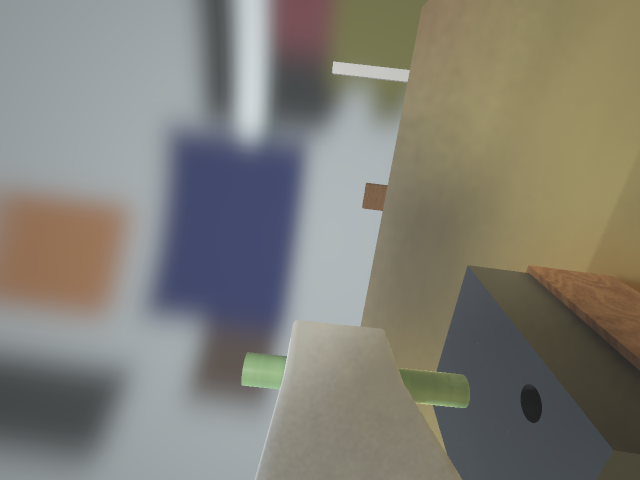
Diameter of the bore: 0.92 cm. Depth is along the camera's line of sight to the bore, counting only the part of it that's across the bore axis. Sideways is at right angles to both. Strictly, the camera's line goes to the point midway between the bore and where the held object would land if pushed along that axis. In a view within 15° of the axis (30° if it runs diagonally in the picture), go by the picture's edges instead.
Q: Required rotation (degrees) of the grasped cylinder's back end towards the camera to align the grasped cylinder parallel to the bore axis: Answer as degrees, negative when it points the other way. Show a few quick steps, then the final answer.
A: Tip at [462, 391]
50 mm back along its center line: [268, 370]
If it were straight, that would be at [270, 363]
The difference has a component of 0.9 px towards the camera
At about 0.48 px/mm, that's 0.9 / 0.48 = 1.9 mm
Its back end leans asin(1.9 / 50) = 2° that way, so its tip points away from the camera
Answer: -2

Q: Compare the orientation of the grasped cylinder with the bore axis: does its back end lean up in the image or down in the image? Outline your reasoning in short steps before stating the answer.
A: Tip at [462, 391]
50 mm back along its center line: [268, 370]
If it were straight, that would be at [270, 363]
The difference has a component of 7.3 px down in the image
At about 4.18 px/mm, that's 7.3 / 4.18 = 1.7 mm
Its back end leans asin(1.7 / 50) = 2° that way, so its tip points up in the image
Answer: Down

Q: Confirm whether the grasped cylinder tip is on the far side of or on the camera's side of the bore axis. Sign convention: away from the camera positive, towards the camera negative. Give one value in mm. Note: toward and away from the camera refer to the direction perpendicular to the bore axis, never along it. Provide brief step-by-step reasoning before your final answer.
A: Tip at [462, 391], bore at [530, 403]
Gap along the axis ≈ 18.0 mm
Pushed straight in, it lands at [533, 401]
Its miss has a component of 3.2 px towards the camera
Scale that way ≈ 2.38 px/mm
Offset = 3.2 / 2.38 = 1.3 mm
Answer: -1.3
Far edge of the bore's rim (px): [520, 401]
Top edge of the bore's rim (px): [529, 383]
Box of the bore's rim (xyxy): [520, 384, 541, 422]
